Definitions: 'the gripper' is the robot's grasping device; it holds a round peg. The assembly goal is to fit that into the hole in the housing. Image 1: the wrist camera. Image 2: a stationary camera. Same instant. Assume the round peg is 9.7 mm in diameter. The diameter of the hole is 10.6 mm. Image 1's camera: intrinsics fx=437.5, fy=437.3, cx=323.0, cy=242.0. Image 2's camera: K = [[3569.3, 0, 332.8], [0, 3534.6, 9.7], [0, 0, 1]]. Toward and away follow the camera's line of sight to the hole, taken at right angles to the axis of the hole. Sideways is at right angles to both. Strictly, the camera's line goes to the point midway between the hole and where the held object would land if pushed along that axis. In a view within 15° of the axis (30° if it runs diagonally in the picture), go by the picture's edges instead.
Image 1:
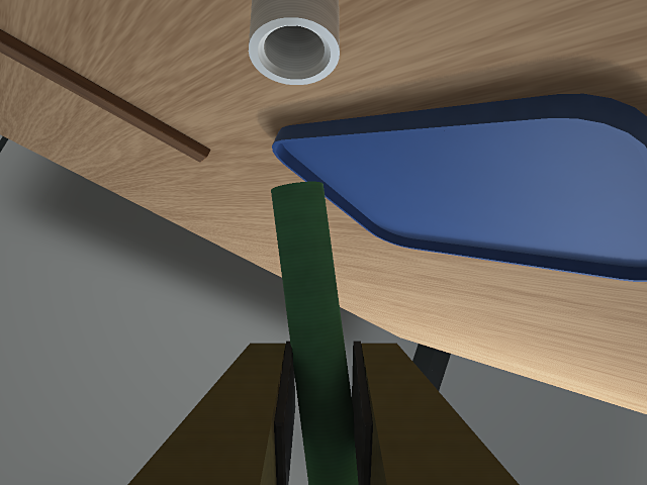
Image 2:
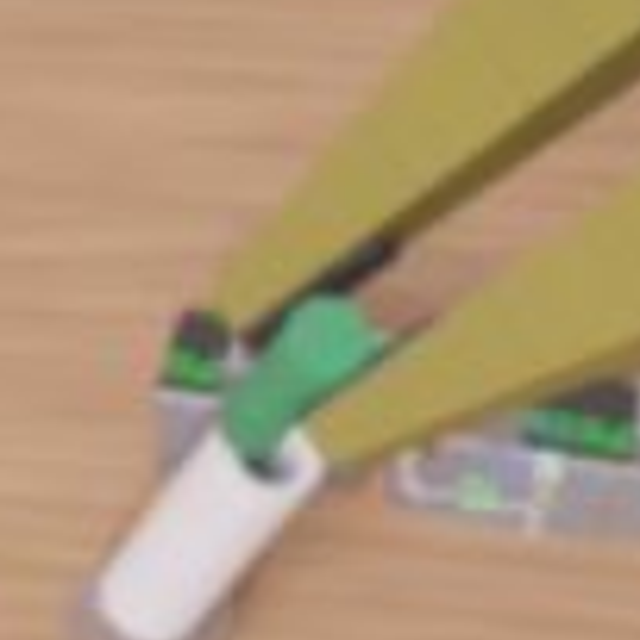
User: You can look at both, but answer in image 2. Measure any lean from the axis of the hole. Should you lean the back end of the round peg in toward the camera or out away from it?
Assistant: away
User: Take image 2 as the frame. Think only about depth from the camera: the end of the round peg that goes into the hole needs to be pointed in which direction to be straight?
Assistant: Toward the camera
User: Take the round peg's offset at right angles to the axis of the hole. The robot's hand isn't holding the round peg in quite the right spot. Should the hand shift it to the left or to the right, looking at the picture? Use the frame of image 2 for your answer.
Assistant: It should shift it to the right.
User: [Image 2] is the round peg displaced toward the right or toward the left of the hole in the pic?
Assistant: toward the left
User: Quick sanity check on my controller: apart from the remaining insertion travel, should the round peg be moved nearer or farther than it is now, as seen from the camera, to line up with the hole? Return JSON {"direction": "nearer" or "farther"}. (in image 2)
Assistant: {"direction": "farther"}
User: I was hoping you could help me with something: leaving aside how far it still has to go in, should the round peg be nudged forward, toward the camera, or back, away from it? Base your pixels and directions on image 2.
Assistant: back
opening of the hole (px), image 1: (294, 54)
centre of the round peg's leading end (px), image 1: (297, 187)
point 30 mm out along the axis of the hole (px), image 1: (289, 213)
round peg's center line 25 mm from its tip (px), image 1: (314, 322)
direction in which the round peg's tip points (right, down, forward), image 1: [-0.13, -0.99, 0.04]
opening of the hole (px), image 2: (271, 445)
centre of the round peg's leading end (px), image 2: (252, 421)
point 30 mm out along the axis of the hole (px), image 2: (347, 350)
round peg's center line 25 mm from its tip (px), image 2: (284, 386)
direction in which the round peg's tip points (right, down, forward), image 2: [-0.18, 0.29, 0.94]
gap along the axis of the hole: 19.6 mm
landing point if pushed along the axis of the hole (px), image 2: (204, 483)
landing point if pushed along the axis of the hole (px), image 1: (299, 99)
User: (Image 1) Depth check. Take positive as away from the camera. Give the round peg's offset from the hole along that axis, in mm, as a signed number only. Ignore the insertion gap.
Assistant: +11.9
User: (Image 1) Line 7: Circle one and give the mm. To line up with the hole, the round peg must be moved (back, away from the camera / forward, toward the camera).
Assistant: Forward, toward the camera, 11.9 mm
